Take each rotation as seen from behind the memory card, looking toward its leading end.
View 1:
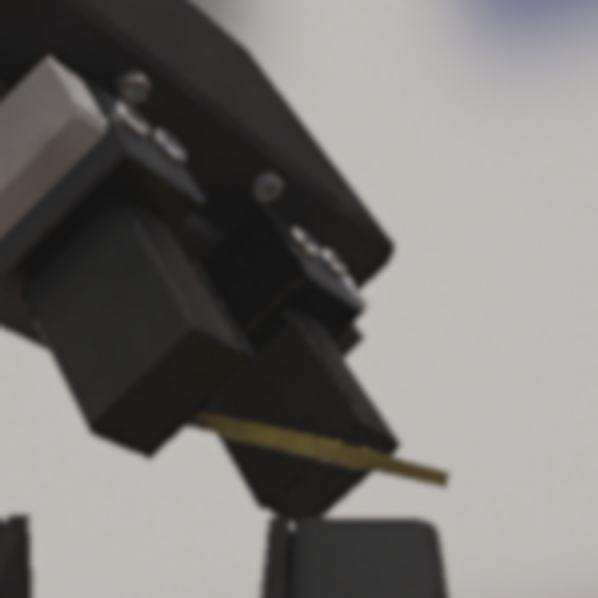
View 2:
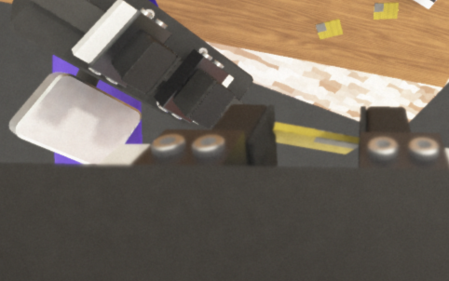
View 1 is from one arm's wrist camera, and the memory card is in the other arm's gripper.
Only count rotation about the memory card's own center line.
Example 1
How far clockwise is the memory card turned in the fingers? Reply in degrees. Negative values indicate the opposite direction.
8
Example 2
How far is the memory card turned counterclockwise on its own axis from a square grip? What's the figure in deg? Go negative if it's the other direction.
-8
